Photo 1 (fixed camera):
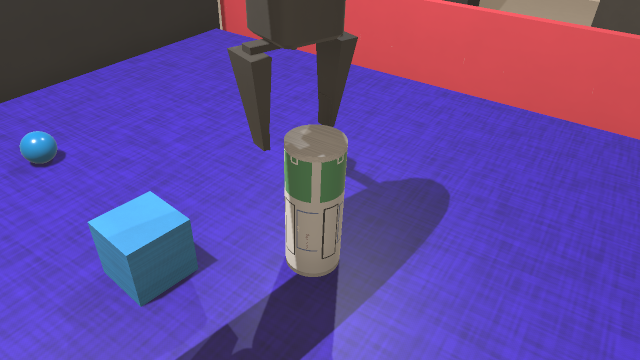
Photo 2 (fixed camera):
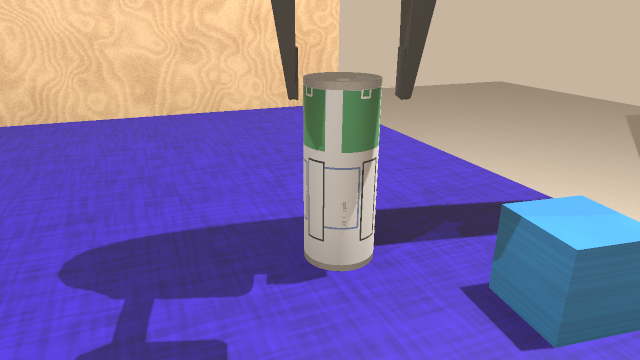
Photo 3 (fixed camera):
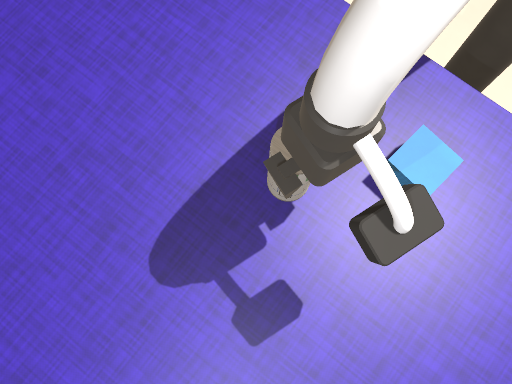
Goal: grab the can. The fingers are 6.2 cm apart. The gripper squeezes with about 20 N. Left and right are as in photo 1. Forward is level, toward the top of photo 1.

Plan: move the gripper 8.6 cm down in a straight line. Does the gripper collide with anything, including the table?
Yes
